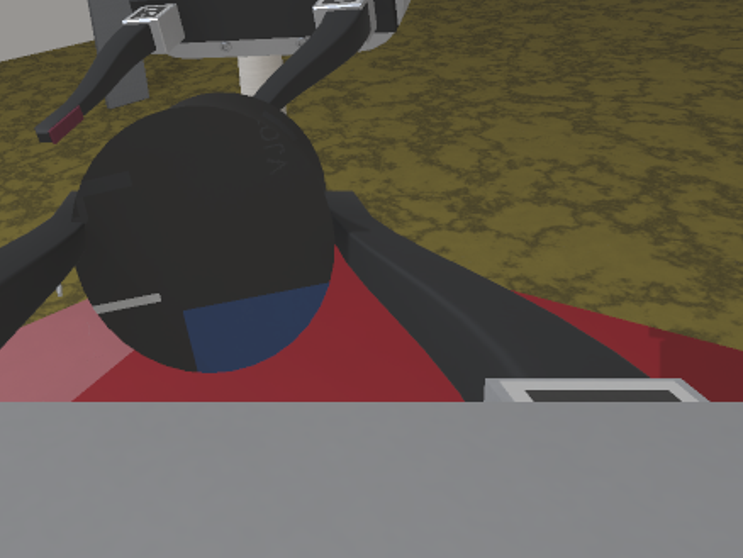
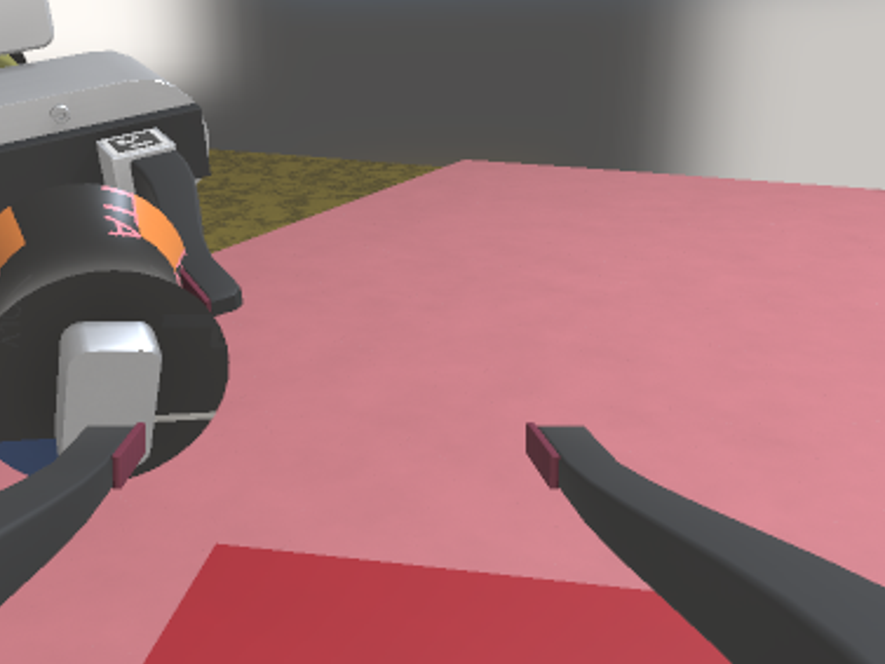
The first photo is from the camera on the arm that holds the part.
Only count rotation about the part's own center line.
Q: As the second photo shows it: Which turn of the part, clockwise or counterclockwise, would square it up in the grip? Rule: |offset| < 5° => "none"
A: counterclockwise
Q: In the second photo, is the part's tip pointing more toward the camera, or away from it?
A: toward
